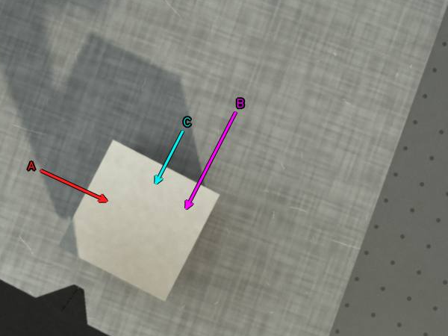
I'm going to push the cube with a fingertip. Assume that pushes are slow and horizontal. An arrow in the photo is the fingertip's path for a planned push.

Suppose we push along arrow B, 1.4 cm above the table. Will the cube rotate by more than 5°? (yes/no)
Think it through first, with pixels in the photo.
The push goes from (235, 112) to (186, 207).
In the photo, it goes mostly down.
The center of mass is at (139, 217).
The push's line passes right of the center of mass.
Pushing down, right of the center of mass, turns it clockwise.
Answer: yes
